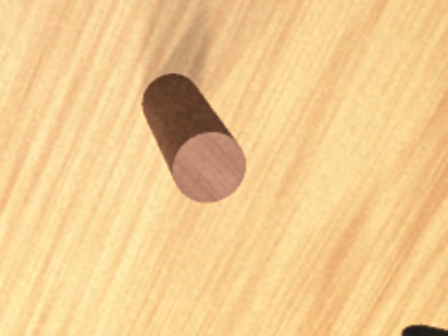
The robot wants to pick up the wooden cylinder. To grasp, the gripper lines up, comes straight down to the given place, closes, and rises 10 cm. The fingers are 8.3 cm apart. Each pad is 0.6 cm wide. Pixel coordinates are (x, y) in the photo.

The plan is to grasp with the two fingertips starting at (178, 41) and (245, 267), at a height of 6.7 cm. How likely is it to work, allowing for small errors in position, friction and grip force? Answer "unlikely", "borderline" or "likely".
likely
